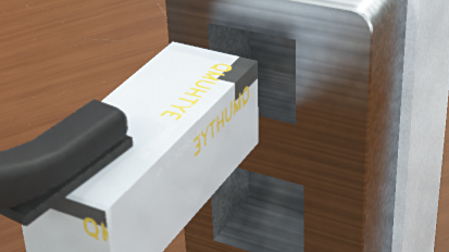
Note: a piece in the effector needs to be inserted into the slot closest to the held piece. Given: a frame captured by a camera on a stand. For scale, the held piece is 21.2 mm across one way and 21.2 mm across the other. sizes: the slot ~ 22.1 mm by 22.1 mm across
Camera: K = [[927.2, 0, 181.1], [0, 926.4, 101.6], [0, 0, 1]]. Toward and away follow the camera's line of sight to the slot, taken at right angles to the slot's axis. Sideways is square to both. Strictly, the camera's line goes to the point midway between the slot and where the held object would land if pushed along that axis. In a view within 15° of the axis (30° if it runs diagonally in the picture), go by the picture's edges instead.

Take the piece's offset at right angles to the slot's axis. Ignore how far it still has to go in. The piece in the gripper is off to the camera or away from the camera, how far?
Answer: Away from the camera, 3 mm.
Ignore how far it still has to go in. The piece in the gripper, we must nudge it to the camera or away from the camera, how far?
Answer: To the camera, 3 mm.
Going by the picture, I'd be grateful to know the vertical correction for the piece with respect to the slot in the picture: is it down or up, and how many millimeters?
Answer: Down, 3 mm
